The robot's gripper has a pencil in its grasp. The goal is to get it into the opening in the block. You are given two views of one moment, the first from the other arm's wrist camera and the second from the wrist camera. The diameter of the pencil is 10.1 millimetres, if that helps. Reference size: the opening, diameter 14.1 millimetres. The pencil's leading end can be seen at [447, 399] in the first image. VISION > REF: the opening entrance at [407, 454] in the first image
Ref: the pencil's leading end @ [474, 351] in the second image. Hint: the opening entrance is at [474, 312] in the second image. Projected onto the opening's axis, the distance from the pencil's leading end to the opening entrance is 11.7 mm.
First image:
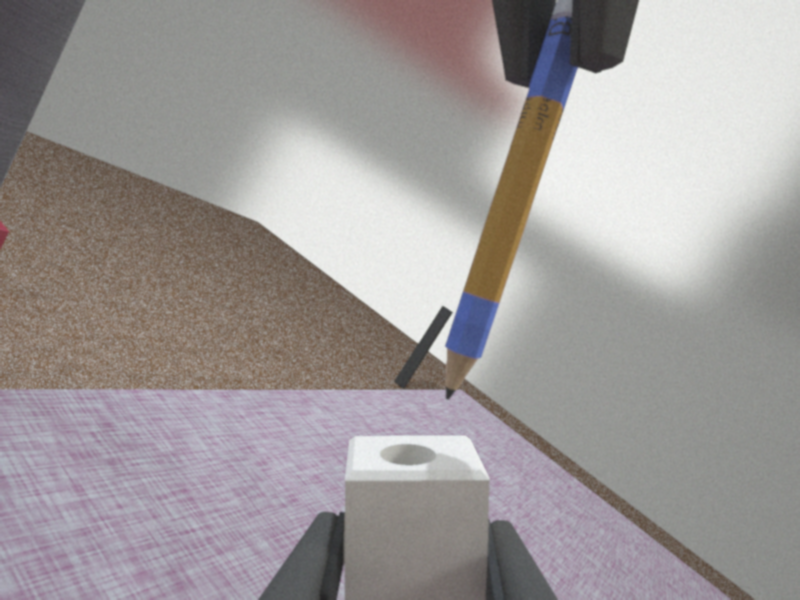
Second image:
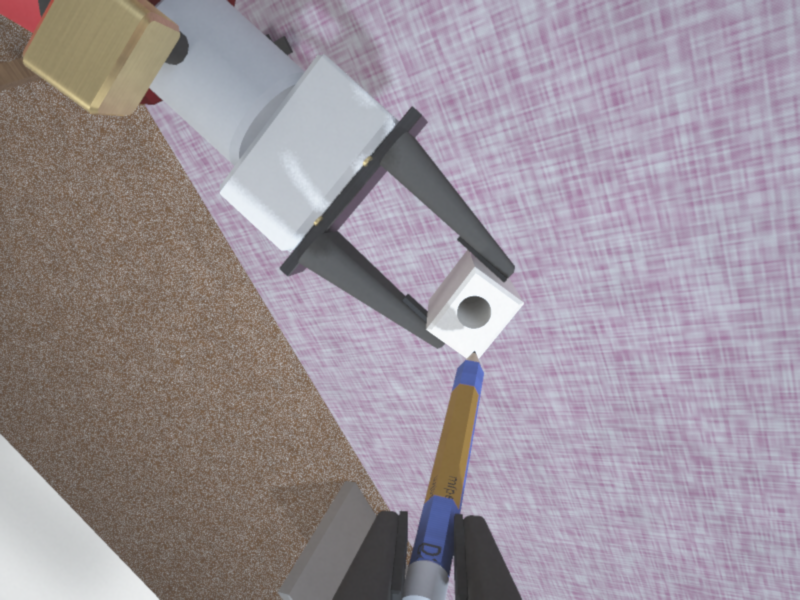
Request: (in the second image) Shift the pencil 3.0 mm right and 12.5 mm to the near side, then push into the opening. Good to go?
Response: No. Swing the pencil's rear end 12 deg right and 12 deg to the near side, pivoting on its leading end. Then make that move, and guide it straight in.
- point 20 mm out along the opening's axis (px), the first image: [409, 374]
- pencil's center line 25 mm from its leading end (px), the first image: [477, 307]
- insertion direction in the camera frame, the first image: [-0.01, 0.99, 0.10]
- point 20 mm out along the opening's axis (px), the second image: [477, 326]
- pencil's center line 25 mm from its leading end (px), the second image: [466, 390]
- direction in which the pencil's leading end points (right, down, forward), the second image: [0.24, -0.46, 0.86]
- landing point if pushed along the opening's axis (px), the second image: [472, 342]
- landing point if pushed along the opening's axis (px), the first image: [446, 442]
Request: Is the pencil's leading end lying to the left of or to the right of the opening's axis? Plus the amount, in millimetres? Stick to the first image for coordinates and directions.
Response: 9.6 mm right
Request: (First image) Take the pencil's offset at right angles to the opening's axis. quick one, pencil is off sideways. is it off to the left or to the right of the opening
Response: to the right
